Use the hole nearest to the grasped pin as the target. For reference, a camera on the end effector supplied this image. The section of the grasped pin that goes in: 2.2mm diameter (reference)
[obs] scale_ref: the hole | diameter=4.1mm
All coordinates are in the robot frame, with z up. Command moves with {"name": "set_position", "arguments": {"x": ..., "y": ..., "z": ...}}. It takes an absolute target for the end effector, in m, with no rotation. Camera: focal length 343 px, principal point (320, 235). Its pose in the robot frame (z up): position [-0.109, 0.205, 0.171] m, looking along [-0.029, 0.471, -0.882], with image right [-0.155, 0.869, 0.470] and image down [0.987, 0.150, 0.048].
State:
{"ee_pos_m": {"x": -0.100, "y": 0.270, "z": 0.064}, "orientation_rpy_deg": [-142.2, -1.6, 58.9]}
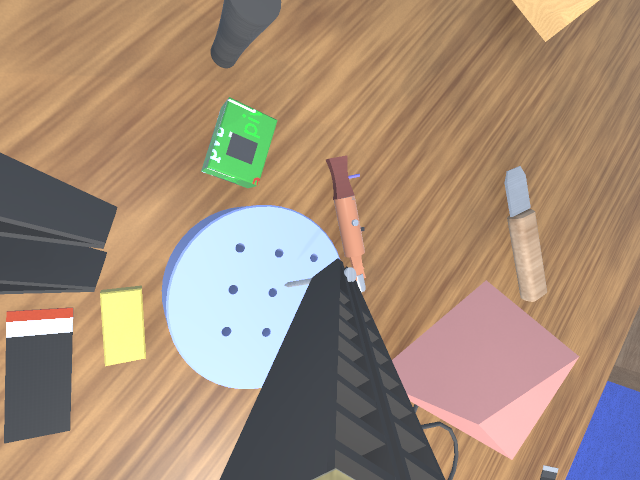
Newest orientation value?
[-142.2, -1.6, 58.9]
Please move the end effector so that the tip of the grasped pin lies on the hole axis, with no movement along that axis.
{"name": "set_position", "arguments": {"x": -0.095, "y": 0.268, "z": 0.064}}
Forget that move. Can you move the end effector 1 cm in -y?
{"name": "set_position", "arguments": {"x": -0.100, "y": 0.260, "z": 0.064}}
